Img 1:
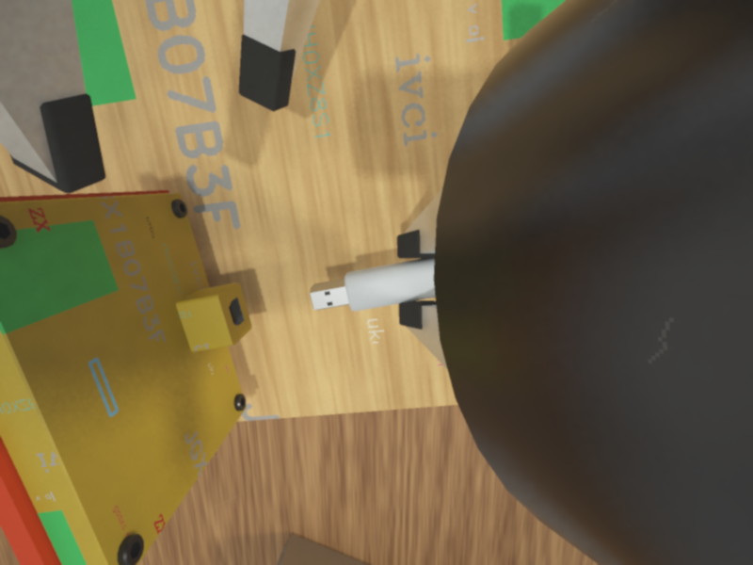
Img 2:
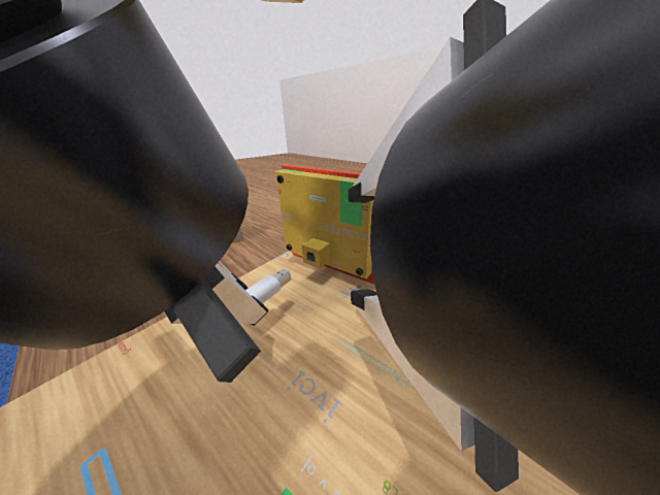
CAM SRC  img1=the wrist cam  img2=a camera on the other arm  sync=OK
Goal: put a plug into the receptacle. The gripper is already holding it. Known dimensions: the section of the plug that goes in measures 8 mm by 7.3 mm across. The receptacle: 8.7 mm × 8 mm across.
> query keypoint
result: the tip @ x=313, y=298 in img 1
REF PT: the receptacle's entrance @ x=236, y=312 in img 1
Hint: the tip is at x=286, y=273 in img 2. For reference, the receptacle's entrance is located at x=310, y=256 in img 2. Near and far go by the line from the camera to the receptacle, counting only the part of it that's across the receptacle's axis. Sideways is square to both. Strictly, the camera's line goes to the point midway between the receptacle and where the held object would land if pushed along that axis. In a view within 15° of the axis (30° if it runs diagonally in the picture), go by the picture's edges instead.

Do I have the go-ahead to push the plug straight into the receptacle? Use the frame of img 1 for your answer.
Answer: Yes. It's lined up and straight, so push it straight in.
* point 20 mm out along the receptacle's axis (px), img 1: x=293, y=302
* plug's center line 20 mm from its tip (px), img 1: x=373, y=287
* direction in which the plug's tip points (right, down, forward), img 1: [-0.98, 0.18, 0.11]
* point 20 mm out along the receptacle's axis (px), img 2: x=293, y=269
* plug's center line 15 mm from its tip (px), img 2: x=270, y=285
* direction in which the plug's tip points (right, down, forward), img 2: [0.54, -0.41, 0.73]
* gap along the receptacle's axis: 27.0 mm
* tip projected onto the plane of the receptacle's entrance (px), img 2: x=310, y=256
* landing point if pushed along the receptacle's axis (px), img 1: x=236, y=312

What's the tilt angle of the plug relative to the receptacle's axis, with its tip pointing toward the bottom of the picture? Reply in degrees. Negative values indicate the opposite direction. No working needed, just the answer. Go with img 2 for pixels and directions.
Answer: 0
